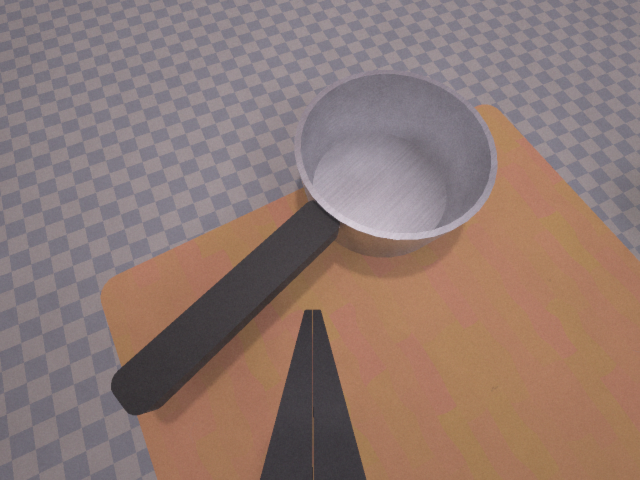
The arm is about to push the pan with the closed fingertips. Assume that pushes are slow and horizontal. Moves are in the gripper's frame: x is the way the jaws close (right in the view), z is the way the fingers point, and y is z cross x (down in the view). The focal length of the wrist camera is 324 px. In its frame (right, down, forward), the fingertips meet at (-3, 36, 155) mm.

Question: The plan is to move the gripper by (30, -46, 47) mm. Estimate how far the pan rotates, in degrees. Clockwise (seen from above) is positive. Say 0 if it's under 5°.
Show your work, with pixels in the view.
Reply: The push goes from (312, 314) to (366, 193).
In the view, it goes mostly up.
The center of mass is at (373, 185). Projected to the push's height, it's at (379, 166).
The push's line passes through the center of mass.
Pushing up, through the center of mass, slides it with almost no turn.
Answer: 0

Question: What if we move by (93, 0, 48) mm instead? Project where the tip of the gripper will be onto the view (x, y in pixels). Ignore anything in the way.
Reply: (461, 264)

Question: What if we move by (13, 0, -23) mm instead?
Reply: (344, 349)

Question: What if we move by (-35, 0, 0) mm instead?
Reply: (240, 315)

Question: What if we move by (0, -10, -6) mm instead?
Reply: (312, 306)

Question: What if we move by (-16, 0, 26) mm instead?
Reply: (283, 285)

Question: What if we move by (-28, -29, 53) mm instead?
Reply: (264, 218)

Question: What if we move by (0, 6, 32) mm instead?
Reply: (313, 288)
